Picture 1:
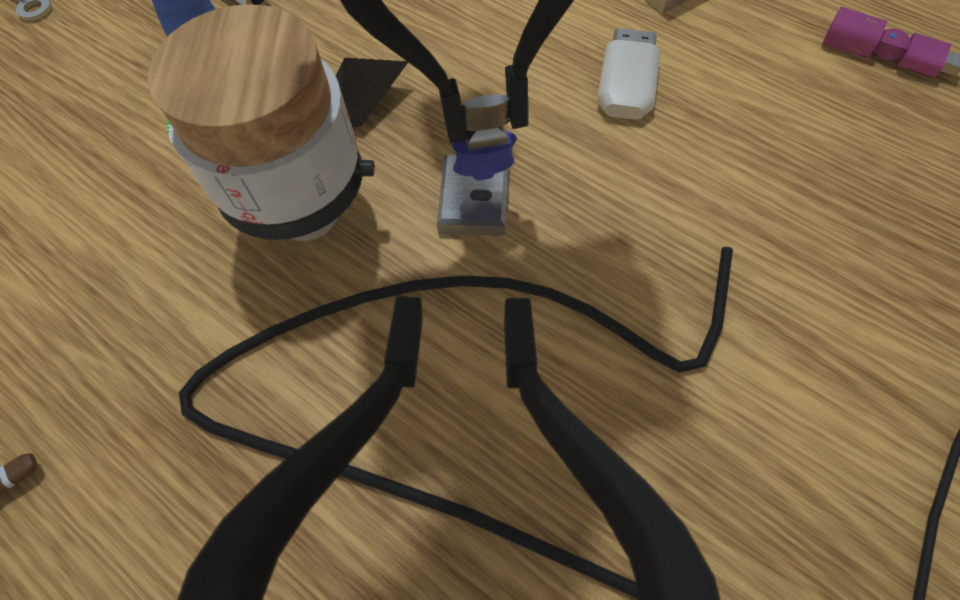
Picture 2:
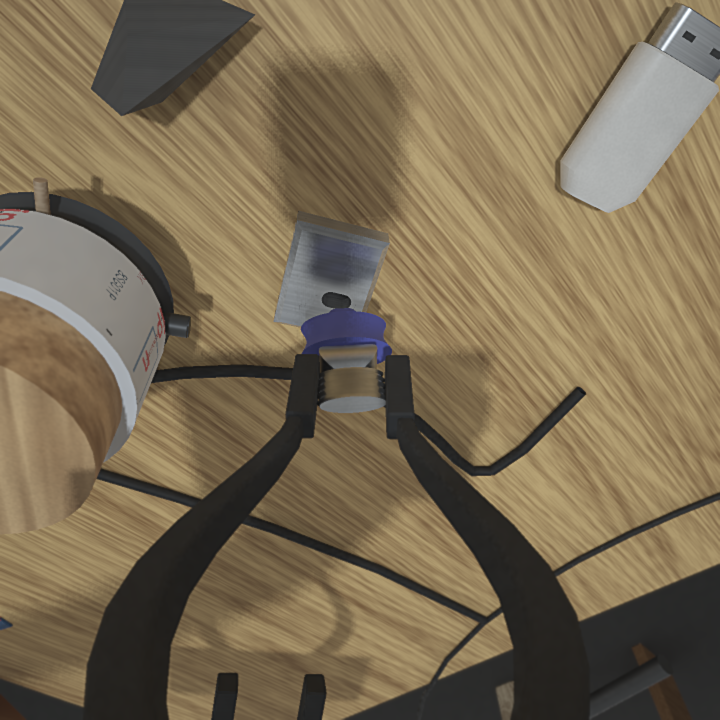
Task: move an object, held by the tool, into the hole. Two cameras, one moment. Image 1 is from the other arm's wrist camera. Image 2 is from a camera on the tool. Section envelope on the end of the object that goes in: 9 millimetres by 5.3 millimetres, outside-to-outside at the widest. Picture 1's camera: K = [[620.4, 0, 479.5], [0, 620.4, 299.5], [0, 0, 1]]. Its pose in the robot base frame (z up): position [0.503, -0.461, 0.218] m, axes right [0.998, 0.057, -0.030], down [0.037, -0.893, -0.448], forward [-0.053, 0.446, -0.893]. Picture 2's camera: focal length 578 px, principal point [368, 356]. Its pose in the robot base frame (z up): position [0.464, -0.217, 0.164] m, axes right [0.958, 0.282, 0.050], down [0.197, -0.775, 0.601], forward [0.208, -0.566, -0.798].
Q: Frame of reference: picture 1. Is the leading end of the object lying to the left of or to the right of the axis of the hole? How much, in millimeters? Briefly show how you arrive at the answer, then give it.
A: Tip at [483, 174], hole at [480, 195]
Gap along the axis ≈ 10.9 mm
Pushed straight in, it lands at [484, 191]
Its miss has a component of 3.2 px to the right
Scale that way ≈ 2.42 px/mm
Offset = 3.2 / 2.42 = 1.3 mm
=> 1.3 mm right

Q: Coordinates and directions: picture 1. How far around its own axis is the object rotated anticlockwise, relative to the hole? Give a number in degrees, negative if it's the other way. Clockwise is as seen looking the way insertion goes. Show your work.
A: Across its tip, its midline runs from [473, 176] to [493, 173]
Matched to the hole, that would run from [472, 174] to [493, 175]
So it's rolled about 16° anticlockwise
=> 16

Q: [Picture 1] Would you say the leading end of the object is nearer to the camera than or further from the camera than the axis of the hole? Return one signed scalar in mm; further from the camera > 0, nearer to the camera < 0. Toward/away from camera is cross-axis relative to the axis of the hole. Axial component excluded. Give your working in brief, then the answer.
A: Picture 1: tip at [483, 174], hole at [480, 195]
Picture 2: tip at [342, 315], hole at [336, 301]
Let g be the gap along the axis, d the offset away from picture 1's camera, and s the offset to the right in picture 1
s ≈ 1.3 mm
In picture 1 it looks 8.0 mm out along the axis: 0.59 g + 0.81 d = 8.0
In picture 2 it looks 4.3 mm out along the axis: 0.52 g - 0.84 d + 0.15 s = 4.3
Solving: g = 11.0 mm, d = 1.9 mm
=> 1.9

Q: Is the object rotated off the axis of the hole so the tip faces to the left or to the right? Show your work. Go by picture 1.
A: Tip at [483, 174]
30 mm back along its center line: [485, 121]
If it were straight, that would be at [481, 121]
The difference has a component of 4.4 px to the right
At about 2.81 px/mm, that's 4.4 / 2.81 = 1.6 mm
Its rear end leans asin(1.6 / 30) = 3° that way, so its tip points to the left
=> Left

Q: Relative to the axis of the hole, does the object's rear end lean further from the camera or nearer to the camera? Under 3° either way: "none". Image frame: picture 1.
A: none
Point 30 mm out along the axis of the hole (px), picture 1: [478, 146]
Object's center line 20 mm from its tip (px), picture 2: [347, 356]
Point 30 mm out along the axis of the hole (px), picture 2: [337, 359]
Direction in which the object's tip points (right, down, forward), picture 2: [-0.10, -0.60, 0.79]
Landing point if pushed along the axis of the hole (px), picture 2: [341, 296]
